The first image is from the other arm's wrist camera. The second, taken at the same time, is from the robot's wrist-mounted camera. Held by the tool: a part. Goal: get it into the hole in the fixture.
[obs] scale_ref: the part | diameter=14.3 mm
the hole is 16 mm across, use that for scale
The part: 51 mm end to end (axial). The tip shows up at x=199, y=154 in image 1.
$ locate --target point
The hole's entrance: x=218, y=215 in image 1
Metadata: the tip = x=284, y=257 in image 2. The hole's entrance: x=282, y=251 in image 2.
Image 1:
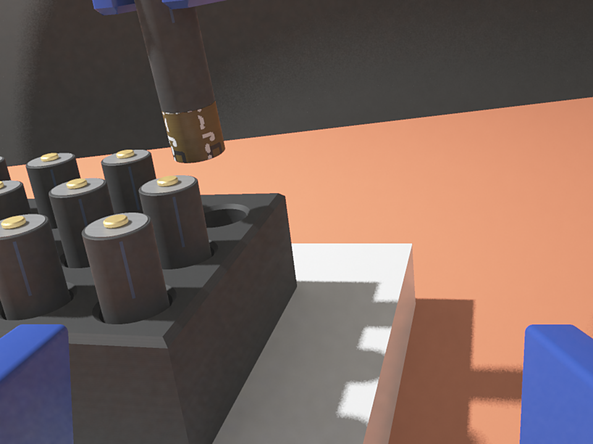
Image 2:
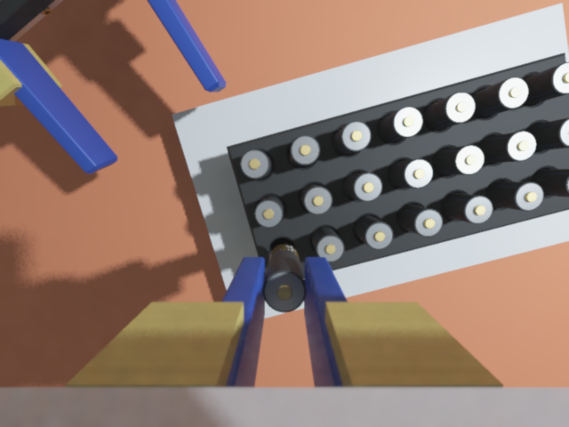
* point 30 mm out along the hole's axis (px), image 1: x=200, y=111
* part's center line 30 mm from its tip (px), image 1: x=174, y=43
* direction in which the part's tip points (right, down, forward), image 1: [0.15, 0.89, 0.42]
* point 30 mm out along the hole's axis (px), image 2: x=281, y=269
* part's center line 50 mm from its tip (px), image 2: x=284, y=291
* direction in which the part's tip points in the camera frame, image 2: [0.00, -0.06, 1.00]
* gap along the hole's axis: 19 mm
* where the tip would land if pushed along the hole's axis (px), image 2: x=284, y=248
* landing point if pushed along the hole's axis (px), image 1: x=211, y=217
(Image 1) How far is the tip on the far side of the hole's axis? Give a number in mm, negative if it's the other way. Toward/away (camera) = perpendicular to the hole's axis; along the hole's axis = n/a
-1
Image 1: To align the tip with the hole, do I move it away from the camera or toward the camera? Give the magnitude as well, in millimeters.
away, 1 mm
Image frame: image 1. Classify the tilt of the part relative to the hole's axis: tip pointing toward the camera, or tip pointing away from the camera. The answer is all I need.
away
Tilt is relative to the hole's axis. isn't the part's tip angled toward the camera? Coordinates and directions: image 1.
no
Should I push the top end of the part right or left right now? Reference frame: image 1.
Right
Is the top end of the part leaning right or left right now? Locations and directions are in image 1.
Left
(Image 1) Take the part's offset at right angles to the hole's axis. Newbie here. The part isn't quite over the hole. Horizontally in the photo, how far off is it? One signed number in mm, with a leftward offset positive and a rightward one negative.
+2 mm
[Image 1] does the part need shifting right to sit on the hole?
yes
